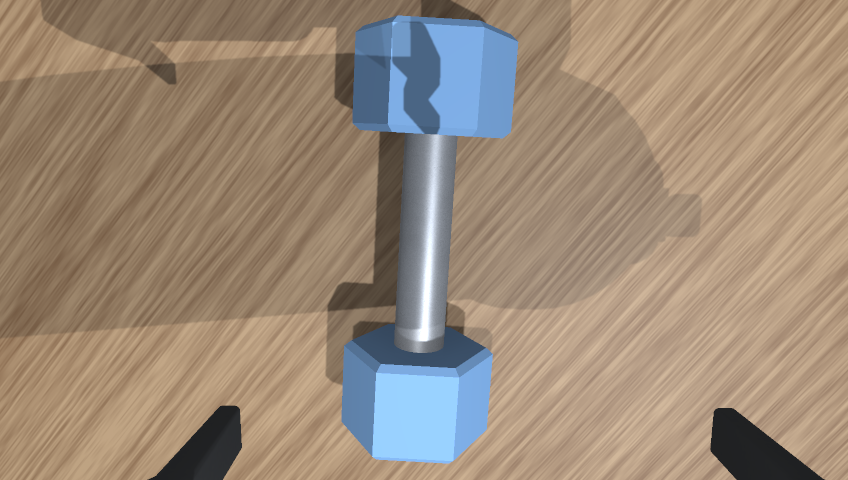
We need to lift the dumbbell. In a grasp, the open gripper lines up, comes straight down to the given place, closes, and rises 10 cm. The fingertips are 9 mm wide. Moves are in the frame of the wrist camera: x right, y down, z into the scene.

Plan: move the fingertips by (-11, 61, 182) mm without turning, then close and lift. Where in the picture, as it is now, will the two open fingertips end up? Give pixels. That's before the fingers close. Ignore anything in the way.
(330, 436) and (514, 437)

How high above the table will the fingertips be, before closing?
33 mm

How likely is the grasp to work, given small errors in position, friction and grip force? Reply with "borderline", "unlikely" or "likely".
unlikely

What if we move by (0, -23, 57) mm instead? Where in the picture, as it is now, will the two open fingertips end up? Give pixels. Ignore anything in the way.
(300, 288) and (617, 289)

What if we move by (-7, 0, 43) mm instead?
(262, 378) and (607, 380)

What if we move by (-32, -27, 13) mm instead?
(109, 284) and (533, 286)

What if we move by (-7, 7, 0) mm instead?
(206, 462) and (677, 465)

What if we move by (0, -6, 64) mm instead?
(305, 340) and (609, 341)
